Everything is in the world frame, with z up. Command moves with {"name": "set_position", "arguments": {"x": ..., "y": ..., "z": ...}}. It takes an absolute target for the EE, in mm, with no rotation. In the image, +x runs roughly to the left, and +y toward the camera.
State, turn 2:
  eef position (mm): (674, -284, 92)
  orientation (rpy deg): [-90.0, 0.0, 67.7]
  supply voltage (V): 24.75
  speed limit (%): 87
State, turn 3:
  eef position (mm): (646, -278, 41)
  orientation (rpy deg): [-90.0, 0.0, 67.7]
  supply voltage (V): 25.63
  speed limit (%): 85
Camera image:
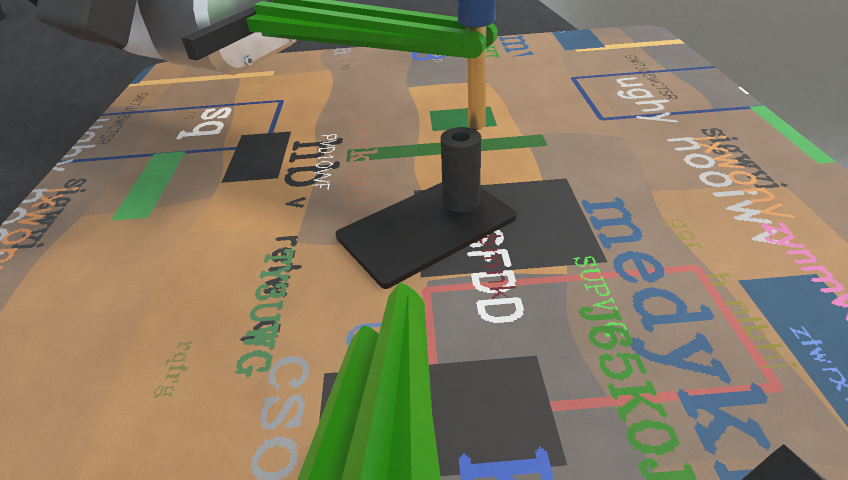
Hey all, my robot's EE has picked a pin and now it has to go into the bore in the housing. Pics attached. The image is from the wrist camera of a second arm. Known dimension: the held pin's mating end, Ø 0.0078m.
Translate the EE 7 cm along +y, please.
{"name": "set_position", "arguments": {"x": 646, "y": -208, "z": 41}}

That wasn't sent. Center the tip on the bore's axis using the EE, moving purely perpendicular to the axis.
{"name": "set_position", "arguments": {"x": 653, "y": -269, "z": 41}}
